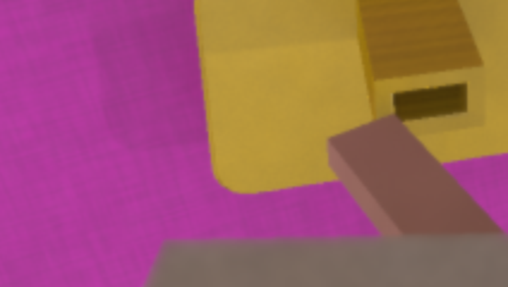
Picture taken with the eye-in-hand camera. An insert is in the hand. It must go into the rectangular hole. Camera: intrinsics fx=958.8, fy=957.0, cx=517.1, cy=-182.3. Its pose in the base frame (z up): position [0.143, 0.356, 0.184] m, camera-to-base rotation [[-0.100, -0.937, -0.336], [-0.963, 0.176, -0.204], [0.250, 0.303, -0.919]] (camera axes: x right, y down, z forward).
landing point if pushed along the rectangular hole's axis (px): x=357, y=116
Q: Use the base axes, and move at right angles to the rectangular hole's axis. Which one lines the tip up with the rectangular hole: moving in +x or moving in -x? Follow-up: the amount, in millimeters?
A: -x, 0.9 mm
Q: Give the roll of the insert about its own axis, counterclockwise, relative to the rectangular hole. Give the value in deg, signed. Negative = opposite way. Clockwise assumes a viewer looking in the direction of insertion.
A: 0
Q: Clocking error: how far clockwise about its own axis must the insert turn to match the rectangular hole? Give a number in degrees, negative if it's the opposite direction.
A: 0
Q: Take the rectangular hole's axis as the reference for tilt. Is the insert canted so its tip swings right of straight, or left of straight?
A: Left
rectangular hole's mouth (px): x=430, y=103
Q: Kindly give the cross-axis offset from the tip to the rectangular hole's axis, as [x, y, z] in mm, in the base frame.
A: [-0.9, -11.6, 0.0]
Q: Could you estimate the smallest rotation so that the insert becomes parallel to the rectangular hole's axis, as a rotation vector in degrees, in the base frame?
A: [-20, 2, 0]
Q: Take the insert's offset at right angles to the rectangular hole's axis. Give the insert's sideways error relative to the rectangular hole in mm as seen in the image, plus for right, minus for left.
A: -11.6 mm
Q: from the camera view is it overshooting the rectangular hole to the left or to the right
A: to the left
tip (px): x=361, y=138
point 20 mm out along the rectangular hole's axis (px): x=454, y=185
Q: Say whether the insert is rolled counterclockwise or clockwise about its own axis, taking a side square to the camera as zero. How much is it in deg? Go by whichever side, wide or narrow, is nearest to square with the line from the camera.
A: clockwise, 29 degrees
